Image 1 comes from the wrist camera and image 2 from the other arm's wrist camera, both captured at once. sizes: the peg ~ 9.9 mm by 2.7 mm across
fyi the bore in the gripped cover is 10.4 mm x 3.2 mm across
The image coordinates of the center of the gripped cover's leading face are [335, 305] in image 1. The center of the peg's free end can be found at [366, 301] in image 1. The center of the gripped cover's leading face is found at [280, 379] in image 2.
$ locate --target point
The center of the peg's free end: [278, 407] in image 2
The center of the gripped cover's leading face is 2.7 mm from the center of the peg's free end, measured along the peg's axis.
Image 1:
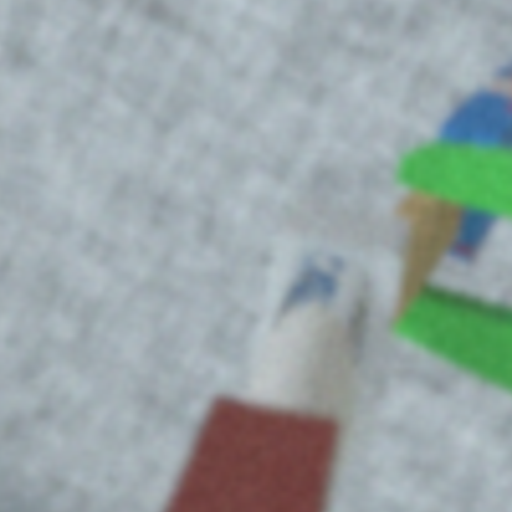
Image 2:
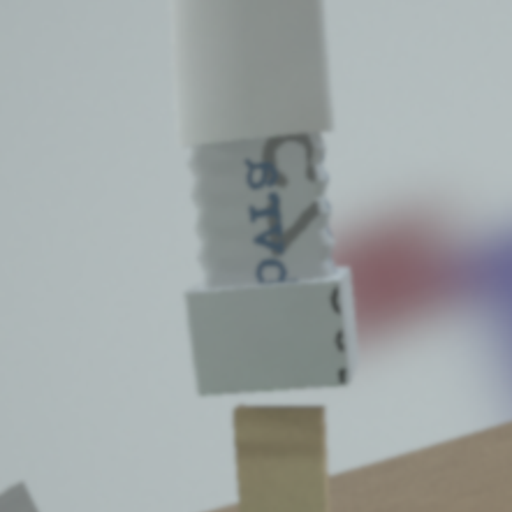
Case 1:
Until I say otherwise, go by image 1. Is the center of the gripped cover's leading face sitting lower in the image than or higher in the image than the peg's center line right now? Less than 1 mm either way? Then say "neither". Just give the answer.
neither
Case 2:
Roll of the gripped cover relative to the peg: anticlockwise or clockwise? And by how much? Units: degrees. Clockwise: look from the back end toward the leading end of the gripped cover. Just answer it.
Anticlockwise, 2°
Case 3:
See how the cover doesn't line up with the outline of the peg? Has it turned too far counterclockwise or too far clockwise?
counterclockwise
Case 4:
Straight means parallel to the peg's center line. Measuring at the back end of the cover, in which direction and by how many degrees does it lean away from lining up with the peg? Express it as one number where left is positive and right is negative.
-5°
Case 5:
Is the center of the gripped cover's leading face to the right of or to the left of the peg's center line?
Left
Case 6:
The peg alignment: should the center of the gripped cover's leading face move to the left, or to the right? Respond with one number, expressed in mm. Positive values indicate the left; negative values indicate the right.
-2
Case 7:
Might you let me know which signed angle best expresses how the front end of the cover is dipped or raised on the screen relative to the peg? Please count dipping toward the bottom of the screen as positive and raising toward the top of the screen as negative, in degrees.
-5°
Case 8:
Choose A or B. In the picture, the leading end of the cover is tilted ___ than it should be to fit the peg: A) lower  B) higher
B
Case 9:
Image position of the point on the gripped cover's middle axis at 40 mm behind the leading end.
[273, 495]
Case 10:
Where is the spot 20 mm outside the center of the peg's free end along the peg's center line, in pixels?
[318, 361]
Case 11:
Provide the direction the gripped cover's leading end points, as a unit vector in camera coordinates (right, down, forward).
[-0.08, -0.16, 0.98]
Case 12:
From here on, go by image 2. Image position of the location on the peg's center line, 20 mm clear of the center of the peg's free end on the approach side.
[273, 222]
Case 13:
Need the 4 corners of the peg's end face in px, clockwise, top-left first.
[232, 409], [239, 404], [325, 404], [320, 409]
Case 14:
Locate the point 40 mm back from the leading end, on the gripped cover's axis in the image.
[246, 14]
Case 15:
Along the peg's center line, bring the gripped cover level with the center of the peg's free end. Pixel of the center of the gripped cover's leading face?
[281, 403]
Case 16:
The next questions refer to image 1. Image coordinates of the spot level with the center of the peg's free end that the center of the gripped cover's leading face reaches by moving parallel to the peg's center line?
[342, 298]
